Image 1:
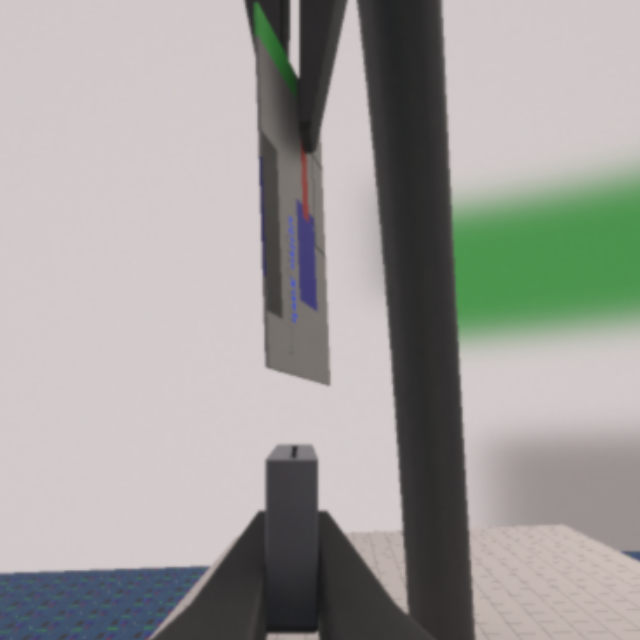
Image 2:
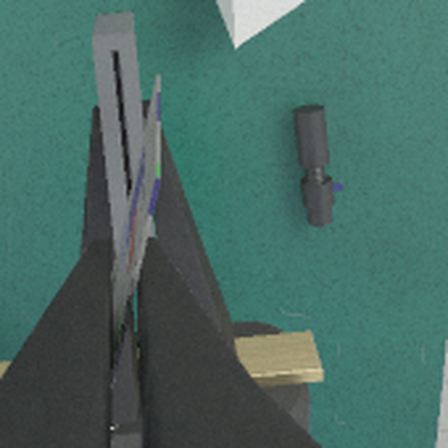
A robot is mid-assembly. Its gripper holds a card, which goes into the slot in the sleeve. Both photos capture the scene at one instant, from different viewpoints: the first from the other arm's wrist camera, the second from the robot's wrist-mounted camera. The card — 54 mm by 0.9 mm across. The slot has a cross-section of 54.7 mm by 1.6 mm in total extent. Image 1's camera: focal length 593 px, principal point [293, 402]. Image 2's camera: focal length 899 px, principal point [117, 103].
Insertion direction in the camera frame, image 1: [0.00, 1.00, -0.02]

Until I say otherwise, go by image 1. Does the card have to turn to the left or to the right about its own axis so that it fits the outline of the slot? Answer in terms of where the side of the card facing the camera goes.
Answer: Right
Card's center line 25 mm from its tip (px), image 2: [132, 209]

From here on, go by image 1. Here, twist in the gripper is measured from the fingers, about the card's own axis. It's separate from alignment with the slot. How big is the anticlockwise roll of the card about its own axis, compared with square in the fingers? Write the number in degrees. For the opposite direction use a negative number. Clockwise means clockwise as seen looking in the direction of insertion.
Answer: -12.5
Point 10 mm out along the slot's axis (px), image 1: [293, 413]
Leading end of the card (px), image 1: [303, 378]
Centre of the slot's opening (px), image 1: [293, 450]
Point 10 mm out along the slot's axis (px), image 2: [125, 161]

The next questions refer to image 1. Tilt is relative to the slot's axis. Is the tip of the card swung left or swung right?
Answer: It's swung right.
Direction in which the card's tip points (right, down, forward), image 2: [0.05, -0.22, 0.98]
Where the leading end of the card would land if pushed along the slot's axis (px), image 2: [134, 153]

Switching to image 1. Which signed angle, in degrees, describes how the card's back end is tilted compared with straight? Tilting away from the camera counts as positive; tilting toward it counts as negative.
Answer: +2.4°

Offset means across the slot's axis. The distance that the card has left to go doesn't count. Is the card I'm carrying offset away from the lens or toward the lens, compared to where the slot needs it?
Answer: It's offset toward the lens.

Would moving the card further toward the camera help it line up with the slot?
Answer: No
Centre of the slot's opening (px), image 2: [125, 149]
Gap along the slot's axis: 19 mm
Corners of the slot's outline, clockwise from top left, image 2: [112, 55], [118, 54], [137, 239], [131, 239]
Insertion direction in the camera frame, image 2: [0.00, -0.25, 0.97]
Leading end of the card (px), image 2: [135, 177]
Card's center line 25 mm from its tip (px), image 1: [299, 286]
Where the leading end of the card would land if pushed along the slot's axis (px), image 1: [302, 451]

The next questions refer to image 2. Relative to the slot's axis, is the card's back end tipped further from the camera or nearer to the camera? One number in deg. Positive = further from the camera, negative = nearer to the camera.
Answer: -2.2

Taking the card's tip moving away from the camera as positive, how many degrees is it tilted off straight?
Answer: 2.2°
